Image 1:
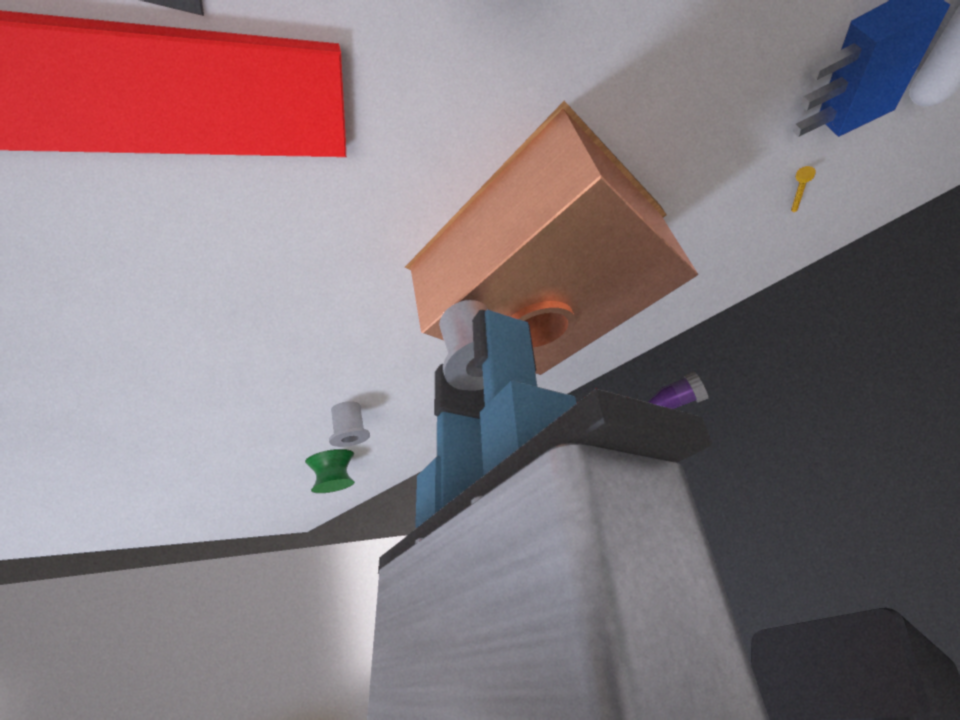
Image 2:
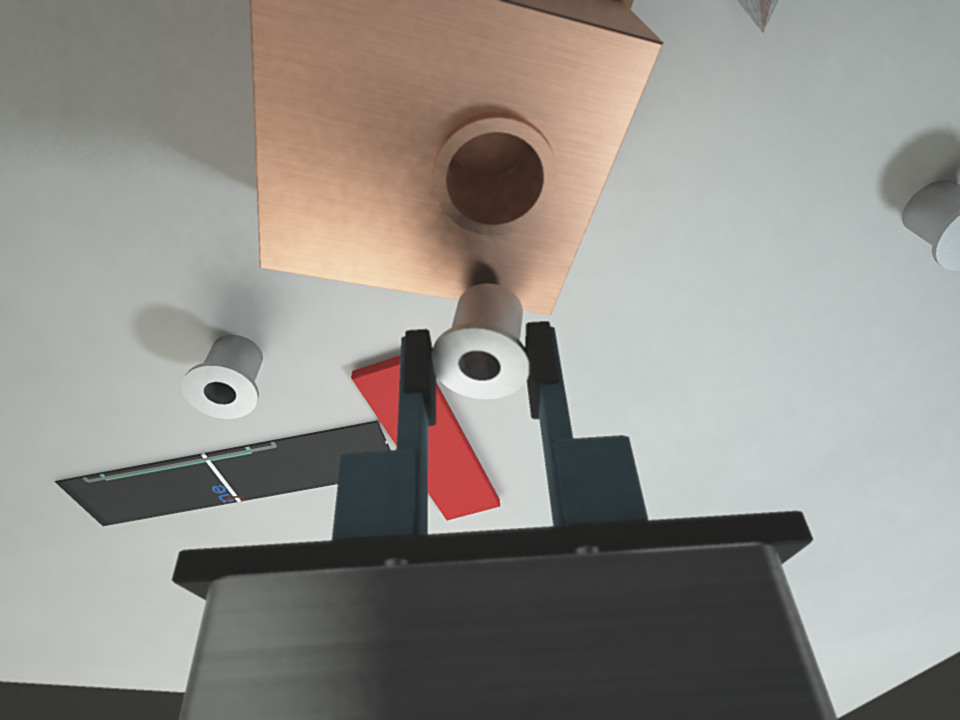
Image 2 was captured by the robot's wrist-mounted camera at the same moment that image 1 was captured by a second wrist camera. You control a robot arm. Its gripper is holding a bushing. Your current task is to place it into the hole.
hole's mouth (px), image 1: (540, 331)
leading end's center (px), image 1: (465, 320)
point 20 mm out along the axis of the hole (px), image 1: (554, 373)
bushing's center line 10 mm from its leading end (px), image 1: (472, 340)
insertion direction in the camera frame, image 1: [-0.20, -0.83, 0.52]
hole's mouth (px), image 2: (495, 181)
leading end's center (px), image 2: (490, 310)
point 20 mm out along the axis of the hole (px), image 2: (501, 225)
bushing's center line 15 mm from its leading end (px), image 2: (482, 347)
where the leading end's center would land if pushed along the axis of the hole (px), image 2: (489, 303)
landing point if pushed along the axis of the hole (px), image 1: (463, 313)

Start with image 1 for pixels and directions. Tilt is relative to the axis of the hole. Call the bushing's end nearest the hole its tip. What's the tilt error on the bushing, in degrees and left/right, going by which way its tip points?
6.1° left

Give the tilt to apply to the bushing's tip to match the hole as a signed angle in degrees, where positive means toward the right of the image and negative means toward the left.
+6.1°

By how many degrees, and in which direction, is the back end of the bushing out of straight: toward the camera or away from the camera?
8.0°, toward the camera

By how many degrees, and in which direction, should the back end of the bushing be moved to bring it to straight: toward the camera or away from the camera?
8.0°, away from the camera

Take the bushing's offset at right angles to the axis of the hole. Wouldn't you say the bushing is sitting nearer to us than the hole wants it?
Yes

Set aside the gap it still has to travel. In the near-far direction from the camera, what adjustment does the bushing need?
Move it farther from the camera.

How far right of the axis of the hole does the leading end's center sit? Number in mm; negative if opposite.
-25.7

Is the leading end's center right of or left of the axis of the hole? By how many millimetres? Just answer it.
25.7 mm left

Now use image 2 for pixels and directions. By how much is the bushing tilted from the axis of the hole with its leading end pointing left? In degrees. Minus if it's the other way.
-10.0

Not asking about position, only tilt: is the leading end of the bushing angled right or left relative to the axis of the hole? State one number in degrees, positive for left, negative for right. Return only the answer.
-10.0
